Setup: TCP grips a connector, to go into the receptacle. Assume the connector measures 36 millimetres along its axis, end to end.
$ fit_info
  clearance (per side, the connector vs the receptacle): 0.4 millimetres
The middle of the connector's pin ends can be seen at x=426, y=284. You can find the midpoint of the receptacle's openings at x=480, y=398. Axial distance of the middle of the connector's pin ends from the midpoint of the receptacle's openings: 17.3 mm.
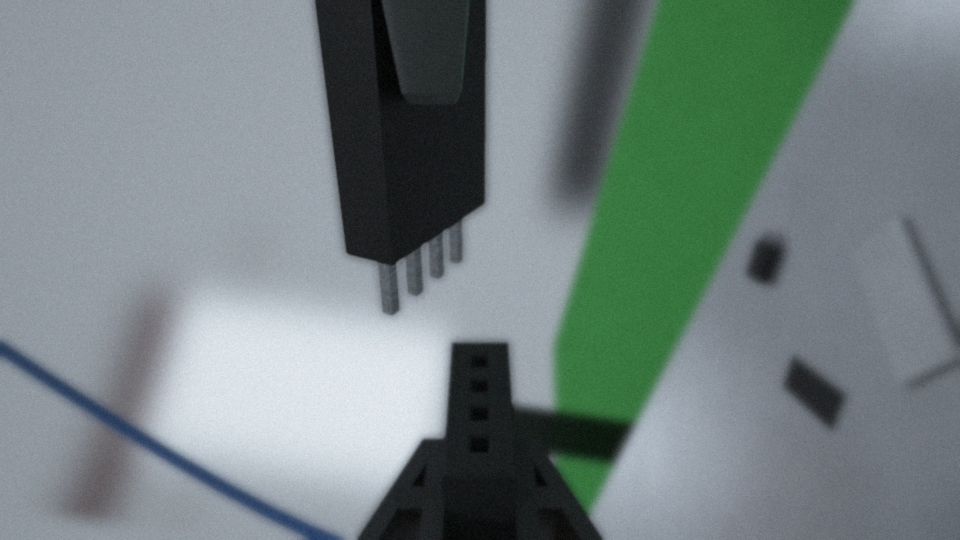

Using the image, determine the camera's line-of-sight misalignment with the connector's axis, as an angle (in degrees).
62°

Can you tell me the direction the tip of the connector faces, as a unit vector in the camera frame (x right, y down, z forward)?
[0.00, 0.90, 0.44]

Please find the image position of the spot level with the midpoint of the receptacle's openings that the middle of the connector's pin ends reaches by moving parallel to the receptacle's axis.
x=433, y=380

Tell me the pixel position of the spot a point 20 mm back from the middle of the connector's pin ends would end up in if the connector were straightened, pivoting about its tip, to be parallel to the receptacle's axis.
x=415, y=131

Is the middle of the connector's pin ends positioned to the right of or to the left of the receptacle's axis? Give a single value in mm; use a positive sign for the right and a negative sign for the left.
-6.6

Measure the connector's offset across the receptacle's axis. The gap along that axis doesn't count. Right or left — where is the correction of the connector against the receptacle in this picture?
Right

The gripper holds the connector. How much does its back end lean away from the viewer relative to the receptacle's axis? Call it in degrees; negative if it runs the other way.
8

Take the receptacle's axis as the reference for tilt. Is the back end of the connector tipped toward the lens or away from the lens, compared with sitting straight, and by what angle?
Away from the lens, 8°

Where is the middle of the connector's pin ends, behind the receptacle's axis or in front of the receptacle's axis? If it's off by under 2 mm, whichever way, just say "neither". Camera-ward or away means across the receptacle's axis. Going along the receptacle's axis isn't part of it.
behind

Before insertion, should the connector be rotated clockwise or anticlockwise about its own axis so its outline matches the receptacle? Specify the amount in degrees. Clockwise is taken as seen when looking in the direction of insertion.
anticlockwise, 27°

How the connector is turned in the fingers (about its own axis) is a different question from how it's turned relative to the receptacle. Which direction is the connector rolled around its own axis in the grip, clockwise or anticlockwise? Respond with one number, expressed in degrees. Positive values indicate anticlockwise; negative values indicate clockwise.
-27
